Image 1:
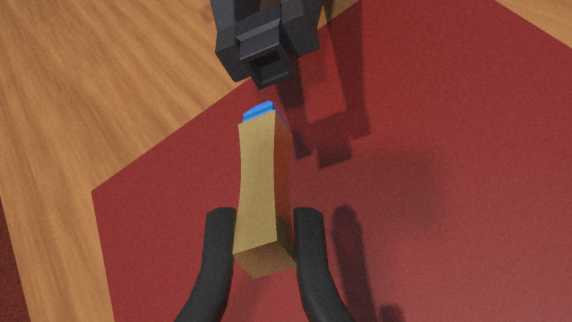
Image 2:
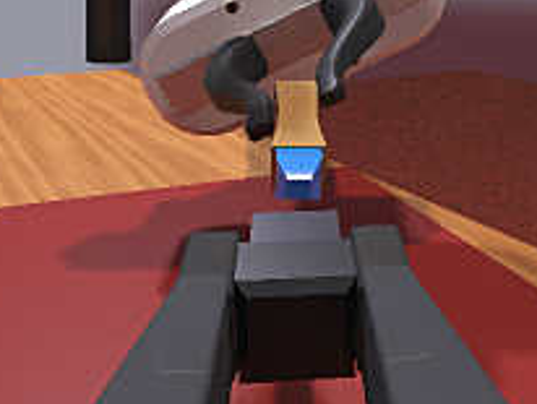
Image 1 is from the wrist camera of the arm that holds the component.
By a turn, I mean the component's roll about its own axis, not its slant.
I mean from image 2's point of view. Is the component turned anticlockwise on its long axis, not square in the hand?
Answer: no
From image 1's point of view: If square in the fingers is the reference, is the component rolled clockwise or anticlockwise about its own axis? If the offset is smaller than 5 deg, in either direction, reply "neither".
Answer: anticlockwise
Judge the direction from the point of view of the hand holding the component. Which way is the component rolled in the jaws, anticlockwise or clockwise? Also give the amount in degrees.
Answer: 28 deg anticlockwise
